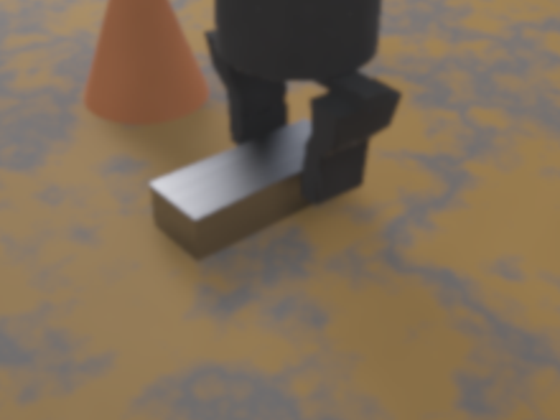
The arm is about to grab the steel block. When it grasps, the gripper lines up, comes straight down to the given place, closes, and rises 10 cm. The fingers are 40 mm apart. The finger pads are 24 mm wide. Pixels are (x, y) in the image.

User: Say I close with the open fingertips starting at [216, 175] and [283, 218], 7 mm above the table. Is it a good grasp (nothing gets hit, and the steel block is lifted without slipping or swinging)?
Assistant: Yes.
